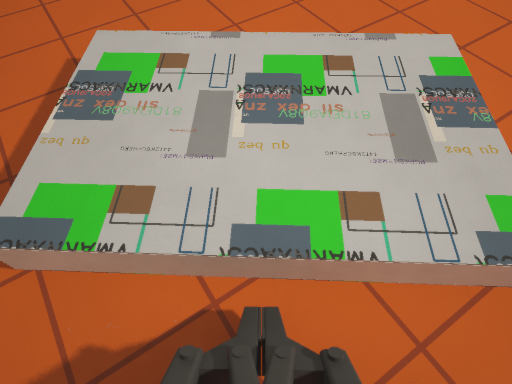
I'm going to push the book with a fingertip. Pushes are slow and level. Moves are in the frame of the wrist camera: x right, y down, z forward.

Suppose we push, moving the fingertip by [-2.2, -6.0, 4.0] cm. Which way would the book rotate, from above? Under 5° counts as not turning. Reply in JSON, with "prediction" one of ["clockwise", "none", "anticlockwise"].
{"prediction": "clockwise"}

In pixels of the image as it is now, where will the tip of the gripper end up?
[215, 169]
